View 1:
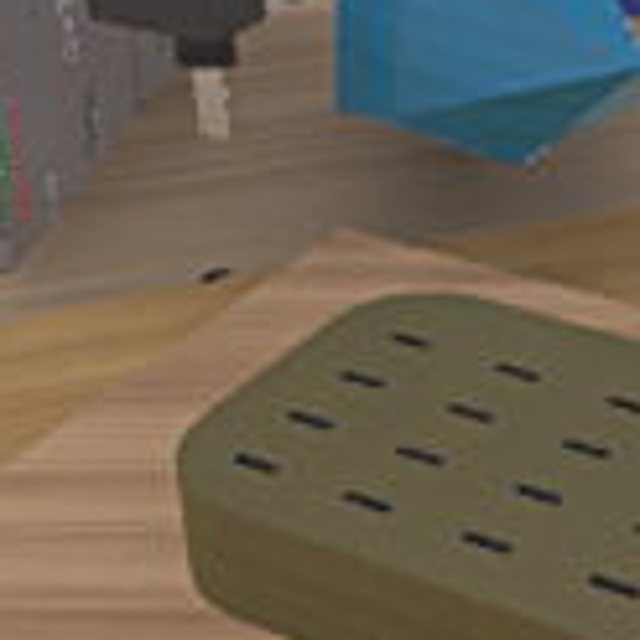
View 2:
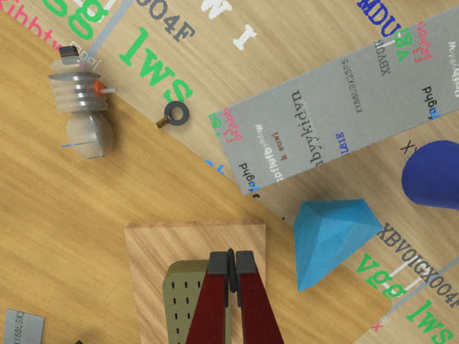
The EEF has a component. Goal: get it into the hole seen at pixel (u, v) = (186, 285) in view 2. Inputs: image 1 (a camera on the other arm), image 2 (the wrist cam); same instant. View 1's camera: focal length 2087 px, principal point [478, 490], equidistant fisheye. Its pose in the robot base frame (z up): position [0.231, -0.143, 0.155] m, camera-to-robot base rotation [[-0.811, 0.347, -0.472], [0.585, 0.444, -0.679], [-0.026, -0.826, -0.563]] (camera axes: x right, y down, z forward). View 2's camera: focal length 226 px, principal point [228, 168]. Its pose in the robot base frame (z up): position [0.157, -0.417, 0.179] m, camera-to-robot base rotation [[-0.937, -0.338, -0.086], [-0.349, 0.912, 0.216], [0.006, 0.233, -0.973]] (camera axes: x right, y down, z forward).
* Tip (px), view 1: [216, 135]
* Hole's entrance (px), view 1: [310, 420]
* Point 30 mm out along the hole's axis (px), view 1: [289, 150]
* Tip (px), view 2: [229, 247]
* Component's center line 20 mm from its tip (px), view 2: [231, 266]
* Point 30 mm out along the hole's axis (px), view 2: [176, 323]
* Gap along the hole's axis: 11.2 mm
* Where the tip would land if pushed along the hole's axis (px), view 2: [229, 237]
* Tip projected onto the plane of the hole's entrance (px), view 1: [224, 220]
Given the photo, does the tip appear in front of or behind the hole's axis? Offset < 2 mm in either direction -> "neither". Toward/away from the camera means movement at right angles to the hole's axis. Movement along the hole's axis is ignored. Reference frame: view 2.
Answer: In front
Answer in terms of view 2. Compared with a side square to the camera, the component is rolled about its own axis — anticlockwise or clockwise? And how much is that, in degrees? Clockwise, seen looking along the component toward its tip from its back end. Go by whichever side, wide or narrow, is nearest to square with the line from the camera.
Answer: Hard to tell from this view: probably between 20.0° clockwise and 22.0° anticlockwise. I'd look again from closer, or from another side.
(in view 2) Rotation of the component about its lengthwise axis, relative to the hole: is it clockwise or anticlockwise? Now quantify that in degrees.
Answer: Unclear from this view: somewhere between 16.0° clockwise and 19.0° anticlockwise. A closer look or another angle would help.
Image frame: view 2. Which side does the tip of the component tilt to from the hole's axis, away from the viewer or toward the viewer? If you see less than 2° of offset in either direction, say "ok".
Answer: Away
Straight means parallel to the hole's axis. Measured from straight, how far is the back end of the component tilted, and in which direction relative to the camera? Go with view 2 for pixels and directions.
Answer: 5.0°, toward the camera
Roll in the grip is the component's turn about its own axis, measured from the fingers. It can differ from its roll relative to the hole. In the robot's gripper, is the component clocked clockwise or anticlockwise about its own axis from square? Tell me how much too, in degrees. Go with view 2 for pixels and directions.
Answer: Can't tell exactly from this view: probably between 11.0° clockwise and 24.0° anticlockwise. I'd look again from closer, or from another side.
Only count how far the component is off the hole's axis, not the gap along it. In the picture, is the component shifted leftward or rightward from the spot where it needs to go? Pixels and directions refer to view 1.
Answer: It's shifted leftward.
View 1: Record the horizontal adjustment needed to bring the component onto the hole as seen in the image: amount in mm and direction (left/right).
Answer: 7.4 mm right
